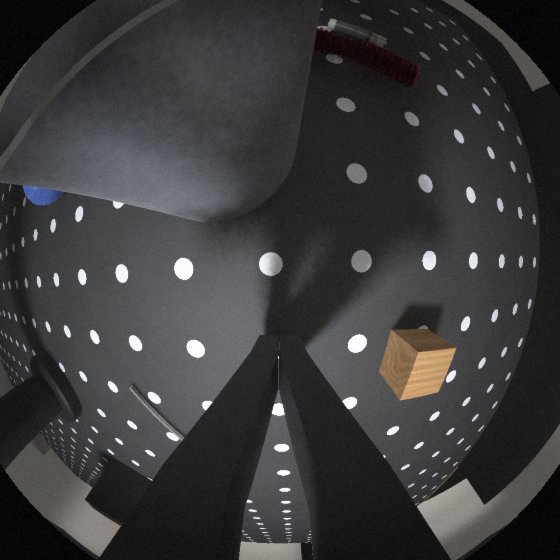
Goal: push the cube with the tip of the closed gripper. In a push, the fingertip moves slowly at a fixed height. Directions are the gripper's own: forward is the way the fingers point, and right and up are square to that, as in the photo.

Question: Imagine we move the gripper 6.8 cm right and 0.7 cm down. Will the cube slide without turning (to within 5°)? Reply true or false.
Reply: true
